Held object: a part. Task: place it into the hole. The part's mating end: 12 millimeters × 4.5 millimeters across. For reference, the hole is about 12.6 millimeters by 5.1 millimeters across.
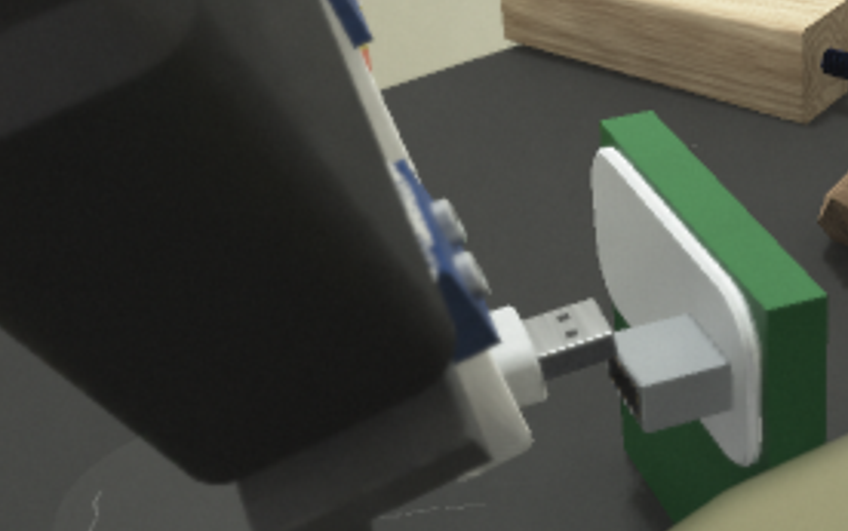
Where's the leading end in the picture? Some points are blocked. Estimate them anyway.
[606, 326]

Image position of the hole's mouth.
[624, 383]

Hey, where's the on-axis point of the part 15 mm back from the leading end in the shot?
[511, 357]

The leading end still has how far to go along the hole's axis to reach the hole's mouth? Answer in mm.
2 mm

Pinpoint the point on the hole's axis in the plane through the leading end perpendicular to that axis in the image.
[609, 387]

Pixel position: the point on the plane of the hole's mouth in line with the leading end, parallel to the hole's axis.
[622, 322]

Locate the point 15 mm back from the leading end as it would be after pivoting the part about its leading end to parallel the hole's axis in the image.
[511, 350]

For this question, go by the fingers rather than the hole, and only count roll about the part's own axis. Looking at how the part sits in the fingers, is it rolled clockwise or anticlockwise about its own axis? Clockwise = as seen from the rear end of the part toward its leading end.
Anticlockwise

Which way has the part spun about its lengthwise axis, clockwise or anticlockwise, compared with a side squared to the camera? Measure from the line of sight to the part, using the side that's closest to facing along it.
Clockwise

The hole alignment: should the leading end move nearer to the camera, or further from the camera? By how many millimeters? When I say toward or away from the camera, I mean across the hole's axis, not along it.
Further, 8 mm

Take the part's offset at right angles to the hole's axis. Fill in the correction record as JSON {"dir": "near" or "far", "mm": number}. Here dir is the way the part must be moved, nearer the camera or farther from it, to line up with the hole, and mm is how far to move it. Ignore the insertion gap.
{"dir": "far", "mm": 8}

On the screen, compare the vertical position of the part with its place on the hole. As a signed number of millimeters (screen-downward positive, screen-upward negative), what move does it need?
+9 mm

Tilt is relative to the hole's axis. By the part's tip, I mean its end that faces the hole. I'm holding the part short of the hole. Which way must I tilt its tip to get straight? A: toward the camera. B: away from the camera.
B

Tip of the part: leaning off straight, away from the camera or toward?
Toward

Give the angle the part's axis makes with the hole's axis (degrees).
10°
